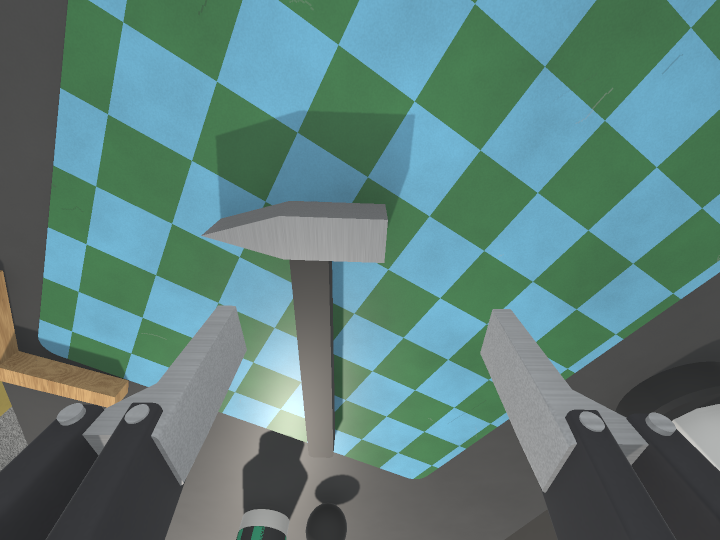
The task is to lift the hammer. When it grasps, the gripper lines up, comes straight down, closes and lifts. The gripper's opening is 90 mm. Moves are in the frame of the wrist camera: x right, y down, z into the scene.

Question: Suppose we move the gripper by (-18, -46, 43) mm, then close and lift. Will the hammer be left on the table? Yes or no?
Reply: Yes

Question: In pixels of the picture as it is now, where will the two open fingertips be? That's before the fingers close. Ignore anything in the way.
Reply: (239, 222) and (414, 224)

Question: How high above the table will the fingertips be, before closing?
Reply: 8 mm
